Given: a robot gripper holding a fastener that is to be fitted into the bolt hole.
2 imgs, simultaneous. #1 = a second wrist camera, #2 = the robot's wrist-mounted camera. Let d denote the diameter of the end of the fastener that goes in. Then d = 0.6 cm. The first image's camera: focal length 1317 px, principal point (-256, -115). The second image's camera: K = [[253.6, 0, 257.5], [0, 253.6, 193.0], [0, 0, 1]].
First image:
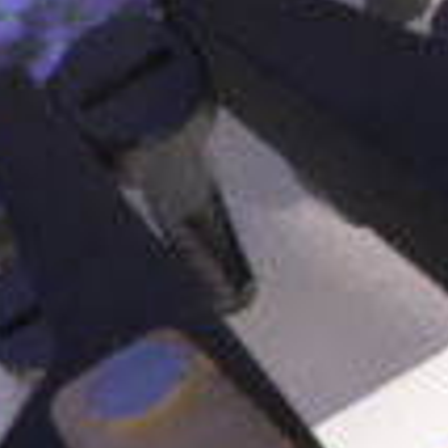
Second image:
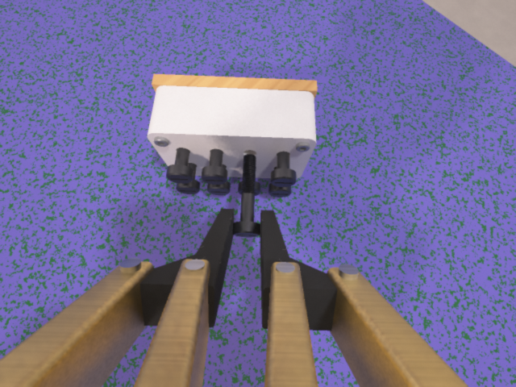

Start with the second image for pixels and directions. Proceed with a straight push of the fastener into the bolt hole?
Yes. It's lined up and straight, so guide it straight in.
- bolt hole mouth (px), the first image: (222, 283)
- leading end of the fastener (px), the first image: (219, 275)
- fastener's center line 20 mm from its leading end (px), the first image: (172, 175)
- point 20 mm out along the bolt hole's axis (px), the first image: (175, 185)
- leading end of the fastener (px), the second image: (249, 156)
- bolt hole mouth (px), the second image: (250, 153)
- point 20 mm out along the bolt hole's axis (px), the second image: (248, 194)
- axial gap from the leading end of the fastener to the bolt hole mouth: 1.7 mm
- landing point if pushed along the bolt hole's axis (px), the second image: (249, 153)
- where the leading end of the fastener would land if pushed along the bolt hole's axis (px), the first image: (223, 283)
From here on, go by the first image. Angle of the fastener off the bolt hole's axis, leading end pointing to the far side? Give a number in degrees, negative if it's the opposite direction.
0
